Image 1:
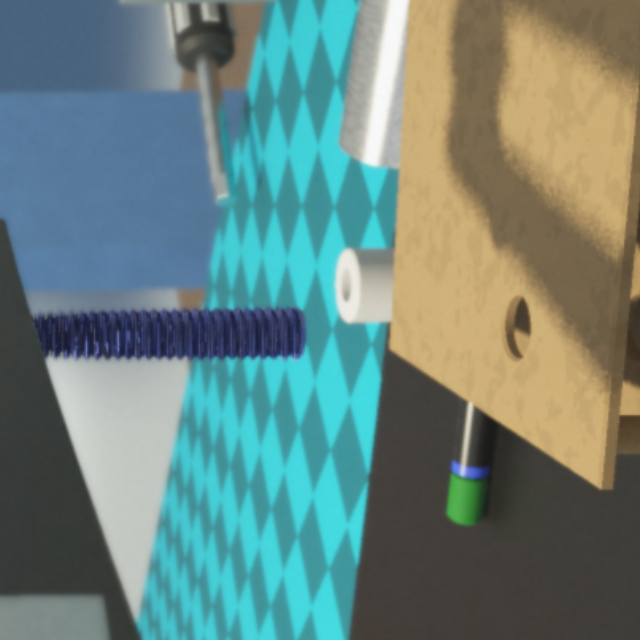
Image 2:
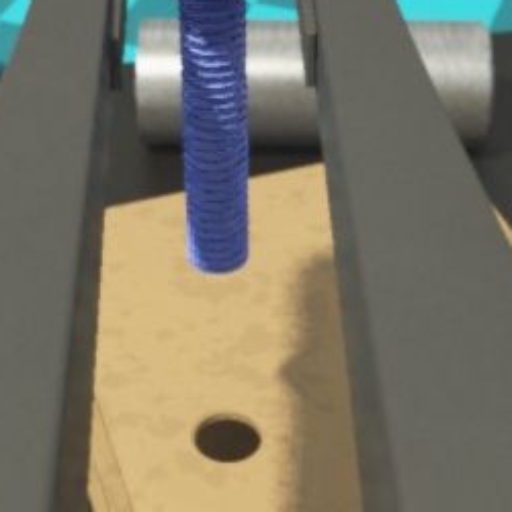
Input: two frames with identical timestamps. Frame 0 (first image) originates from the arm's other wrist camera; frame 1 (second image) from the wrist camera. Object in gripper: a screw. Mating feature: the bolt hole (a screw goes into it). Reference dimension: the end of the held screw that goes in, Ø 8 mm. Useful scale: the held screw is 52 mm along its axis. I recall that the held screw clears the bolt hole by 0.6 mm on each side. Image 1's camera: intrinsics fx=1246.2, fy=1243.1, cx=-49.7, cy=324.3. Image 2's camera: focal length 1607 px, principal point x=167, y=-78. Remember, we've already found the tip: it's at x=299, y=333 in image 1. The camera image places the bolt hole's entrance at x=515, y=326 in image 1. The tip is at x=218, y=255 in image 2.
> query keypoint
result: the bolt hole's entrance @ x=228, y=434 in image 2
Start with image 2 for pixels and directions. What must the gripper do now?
Shift the screw 0.6 mm right. Then slide it straight in.
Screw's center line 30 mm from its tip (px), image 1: x=91, y=335
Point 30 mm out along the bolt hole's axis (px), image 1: x=305, y=329
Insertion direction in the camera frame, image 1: [1.00, -0.01, -0.02]
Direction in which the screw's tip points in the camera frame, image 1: [1.00, -0.01, -0.02]
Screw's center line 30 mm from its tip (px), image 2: x=213, y=54
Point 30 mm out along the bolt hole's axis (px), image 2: x=223, y=260
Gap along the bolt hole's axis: 30.8 mm
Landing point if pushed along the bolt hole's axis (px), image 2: x=223, y=434
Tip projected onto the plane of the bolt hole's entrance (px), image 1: x=514, y=330
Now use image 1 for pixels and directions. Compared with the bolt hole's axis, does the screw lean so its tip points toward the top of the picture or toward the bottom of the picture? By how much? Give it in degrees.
0 degrees
